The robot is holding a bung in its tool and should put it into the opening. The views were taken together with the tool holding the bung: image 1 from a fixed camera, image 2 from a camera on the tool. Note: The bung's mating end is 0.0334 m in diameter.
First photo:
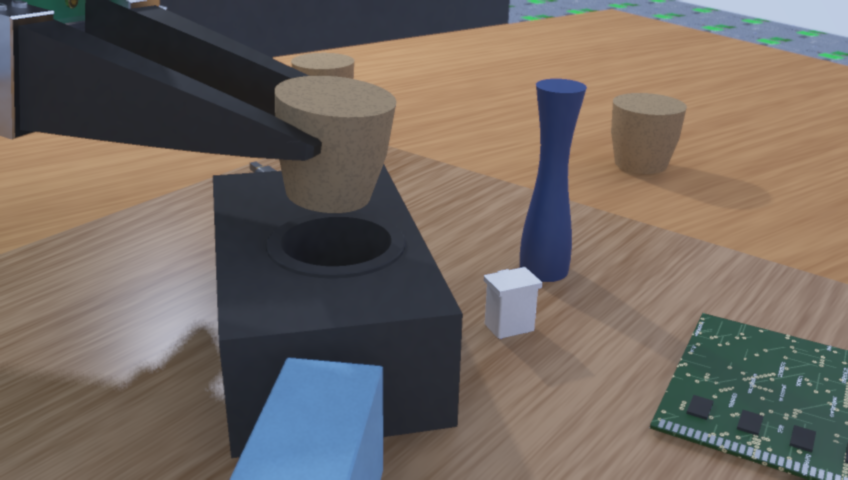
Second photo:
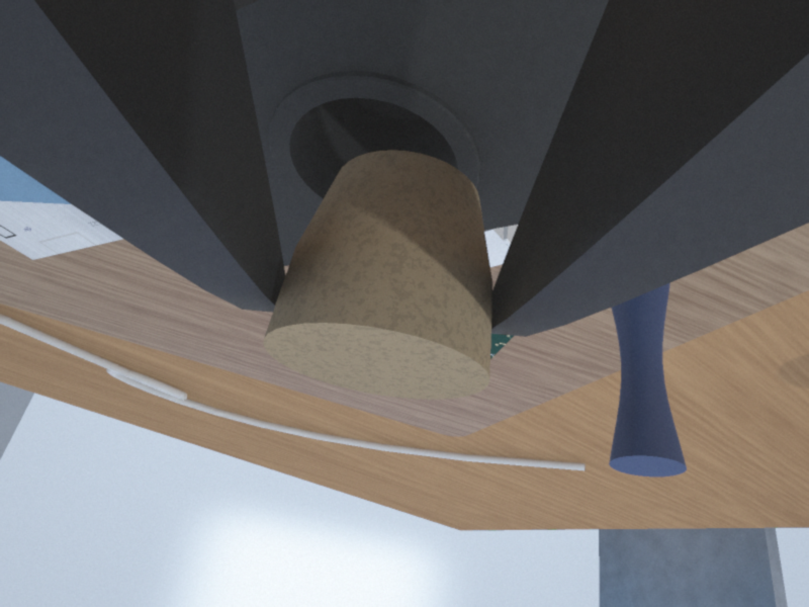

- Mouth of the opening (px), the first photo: (336, 240)
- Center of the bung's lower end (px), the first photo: (328, 194)
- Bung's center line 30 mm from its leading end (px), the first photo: (335, 101)
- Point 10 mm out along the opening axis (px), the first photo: (335, 210)
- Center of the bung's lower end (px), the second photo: (407, 197)
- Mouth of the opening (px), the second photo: (373, 166)
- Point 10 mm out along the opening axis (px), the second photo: (363, 205)
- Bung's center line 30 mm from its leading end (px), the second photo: (378, 355)
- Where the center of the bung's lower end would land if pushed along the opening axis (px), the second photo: (416, 152)
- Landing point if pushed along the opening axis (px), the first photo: (329, 226)
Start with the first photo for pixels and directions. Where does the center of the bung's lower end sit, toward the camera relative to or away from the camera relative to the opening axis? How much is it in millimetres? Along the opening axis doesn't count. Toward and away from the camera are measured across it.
Away, 9.9 mm
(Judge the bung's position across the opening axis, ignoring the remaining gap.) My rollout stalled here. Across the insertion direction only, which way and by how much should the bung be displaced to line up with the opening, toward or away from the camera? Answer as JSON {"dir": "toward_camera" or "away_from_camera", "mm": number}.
{"dir": "toward_camera", "mm": 9.9}
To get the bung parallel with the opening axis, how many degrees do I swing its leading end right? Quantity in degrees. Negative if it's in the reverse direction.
5.9
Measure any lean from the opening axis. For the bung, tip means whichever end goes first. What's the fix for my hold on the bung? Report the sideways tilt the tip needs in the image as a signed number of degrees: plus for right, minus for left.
5.9°
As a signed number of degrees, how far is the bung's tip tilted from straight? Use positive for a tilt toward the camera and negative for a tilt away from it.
-2.1°
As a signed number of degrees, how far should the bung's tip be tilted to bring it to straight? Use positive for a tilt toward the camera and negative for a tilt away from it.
+2.1°
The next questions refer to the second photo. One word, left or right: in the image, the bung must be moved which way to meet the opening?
left
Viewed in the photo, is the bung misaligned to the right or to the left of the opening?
Right
